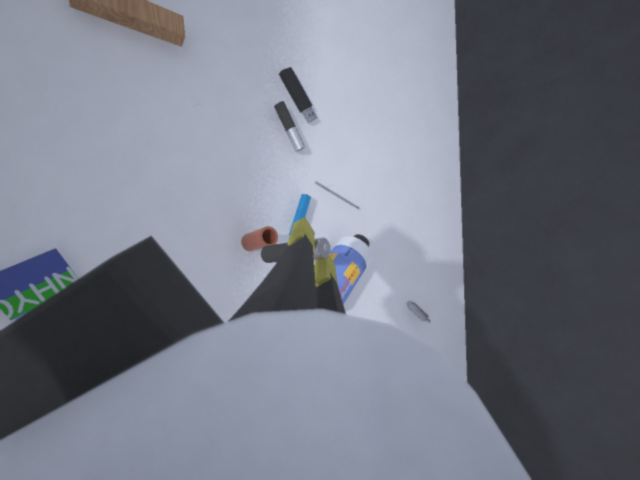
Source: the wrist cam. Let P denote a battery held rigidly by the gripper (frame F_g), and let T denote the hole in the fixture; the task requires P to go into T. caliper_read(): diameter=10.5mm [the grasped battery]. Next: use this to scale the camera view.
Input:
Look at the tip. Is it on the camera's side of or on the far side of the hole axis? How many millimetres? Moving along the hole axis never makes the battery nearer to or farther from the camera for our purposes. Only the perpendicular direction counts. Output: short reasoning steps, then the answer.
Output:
Tip at (267, 254), hole at (269, 236)
Gap along the axis ≈ 27.7 mm
Pushed straight in, it lands at (247, 258)
Its miss has a component of 26.2 px towards the camera
Scale that way ≈ 1.3 px/mm
Offset = 26.2 / 1.3 = 20.2 mm
Final answer: 20.2 mm to the camera's side

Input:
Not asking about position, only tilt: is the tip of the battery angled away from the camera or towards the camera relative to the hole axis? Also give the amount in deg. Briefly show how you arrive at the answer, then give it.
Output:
Tip at (267, 254)
30 mm back along its center line: (304, 250)
If it were straight, that would be at (295, 248)
The difference has a component of 9.2 px away from the camera
At about 1.57 px/mm, that's 9.2 / 1.57 = 5.9 mm
Its back end leans asin(5.9 / 30) = 11° that way, so its tip points towards the camera
Final answer: 11 degrees towards

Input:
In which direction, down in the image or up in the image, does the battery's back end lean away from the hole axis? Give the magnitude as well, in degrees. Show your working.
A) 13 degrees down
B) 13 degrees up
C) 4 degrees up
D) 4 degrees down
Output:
Tip at (267, 254)
30 mm back along its center line: (304, 250)
If it were straight, that would be at (295, 248)
The difference has a component of 3.7 px down in the image
At about 1.91 px/mm, that's 3.7 / 1.91 = 1.9 mm
Its back end leans asin(1.9 / 30) = 4° that way, so its tip points up in the image
Final answer: D
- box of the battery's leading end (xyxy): [260, 246, 273, 262]
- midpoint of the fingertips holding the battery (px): (314, 245)
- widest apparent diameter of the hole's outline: 15 px
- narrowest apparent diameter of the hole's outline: 13 px
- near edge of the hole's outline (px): (262, 238)
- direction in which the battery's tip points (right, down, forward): [-0.76, 0.10, 0.64]
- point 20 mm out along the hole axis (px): (283, 232)
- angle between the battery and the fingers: 56 degrees
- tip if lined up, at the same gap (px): (289, 230)
